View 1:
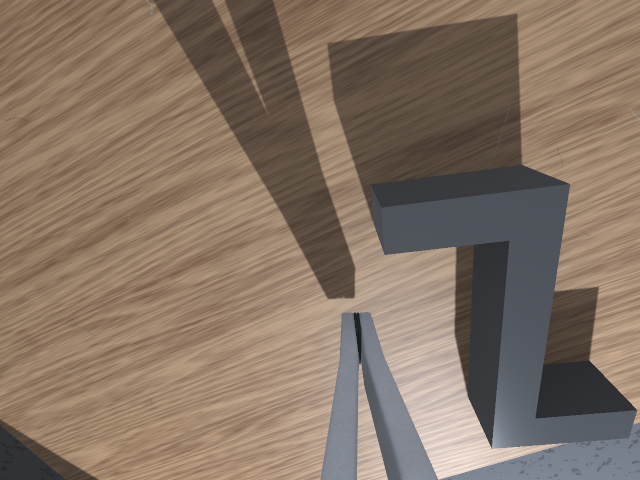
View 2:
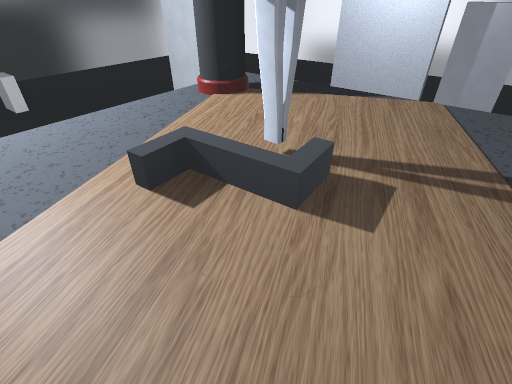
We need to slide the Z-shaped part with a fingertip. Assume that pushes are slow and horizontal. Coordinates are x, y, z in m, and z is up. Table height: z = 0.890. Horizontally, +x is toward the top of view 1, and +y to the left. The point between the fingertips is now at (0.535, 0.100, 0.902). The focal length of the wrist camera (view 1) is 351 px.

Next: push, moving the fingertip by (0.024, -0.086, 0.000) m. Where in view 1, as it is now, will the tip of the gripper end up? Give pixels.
(547, 286)

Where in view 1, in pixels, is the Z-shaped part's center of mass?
(505, 317)

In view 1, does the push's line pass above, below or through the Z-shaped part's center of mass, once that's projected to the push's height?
Above it

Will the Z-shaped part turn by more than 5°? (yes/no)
yes

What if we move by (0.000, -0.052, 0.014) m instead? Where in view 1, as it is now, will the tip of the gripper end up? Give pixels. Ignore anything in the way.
(474, 349)

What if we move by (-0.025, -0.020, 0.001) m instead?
(393, 369)

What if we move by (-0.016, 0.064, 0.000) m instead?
(227, 352)

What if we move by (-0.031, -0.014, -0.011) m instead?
(377, 362)
